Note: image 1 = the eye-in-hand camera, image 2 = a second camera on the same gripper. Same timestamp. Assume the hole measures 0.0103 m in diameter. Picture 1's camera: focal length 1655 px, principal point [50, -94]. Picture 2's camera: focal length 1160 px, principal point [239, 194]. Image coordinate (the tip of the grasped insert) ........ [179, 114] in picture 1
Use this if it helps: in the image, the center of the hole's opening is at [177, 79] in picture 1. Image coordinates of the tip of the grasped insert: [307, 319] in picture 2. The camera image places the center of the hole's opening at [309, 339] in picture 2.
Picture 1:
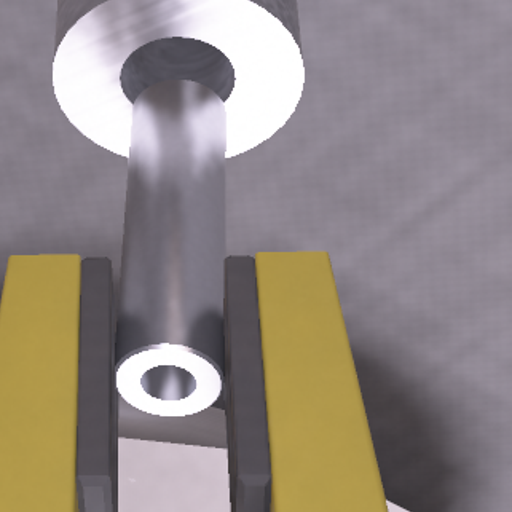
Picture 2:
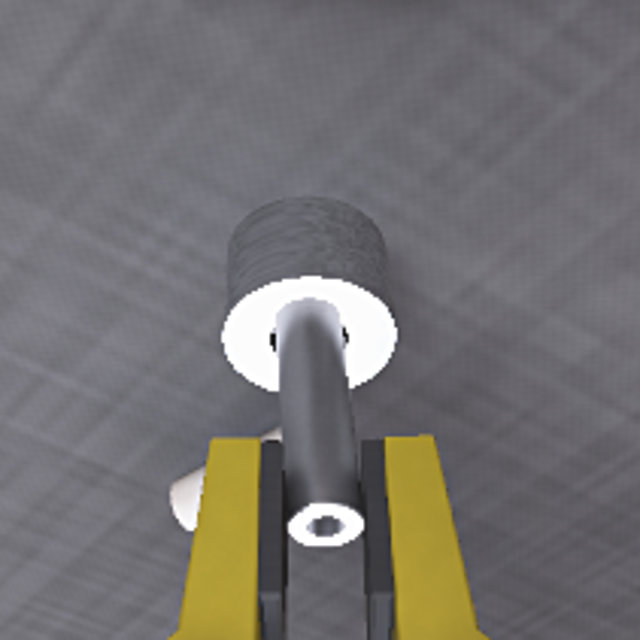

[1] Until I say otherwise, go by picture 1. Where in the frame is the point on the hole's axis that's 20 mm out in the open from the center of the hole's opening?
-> [180, 256]

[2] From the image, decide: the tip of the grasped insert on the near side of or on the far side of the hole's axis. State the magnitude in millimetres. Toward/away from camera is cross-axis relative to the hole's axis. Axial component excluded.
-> 4.0 mm to the far side

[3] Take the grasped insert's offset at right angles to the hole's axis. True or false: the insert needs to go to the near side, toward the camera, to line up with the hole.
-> True

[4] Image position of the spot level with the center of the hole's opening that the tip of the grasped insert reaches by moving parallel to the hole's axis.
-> [179, 111]

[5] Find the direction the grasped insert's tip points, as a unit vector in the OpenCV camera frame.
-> [0.09, -0.59, 0.80]

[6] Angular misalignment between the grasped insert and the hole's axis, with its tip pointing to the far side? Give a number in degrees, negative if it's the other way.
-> 2.5

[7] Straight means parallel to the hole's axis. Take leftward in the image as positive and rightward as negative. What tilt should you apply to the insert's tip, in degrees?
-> 2.2°

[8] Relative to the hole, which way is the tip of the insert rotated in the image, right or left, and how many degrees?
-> Right, 2.2 degrees

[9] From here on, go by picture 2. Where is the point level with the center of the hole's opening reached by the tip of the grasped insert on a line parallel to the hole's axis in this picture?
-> [307, 317]

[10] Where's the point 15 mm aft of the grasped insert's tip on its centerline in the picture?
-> [316, 416]

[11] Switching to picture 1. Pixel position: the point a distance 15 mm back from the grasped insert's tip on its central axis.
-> [174, 239]

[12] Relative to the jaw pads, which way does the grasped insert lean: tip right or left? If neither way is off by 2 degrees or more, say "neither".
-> Right

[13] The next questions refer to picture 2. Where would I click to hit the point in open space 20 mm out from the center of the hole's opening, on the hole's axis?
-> [313, 467]

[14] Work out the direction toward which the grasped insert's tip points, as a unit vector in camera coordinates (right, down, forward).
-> [-0.02, -0.68, 0.74]

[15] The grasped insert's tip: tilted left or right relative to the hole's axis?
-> Left
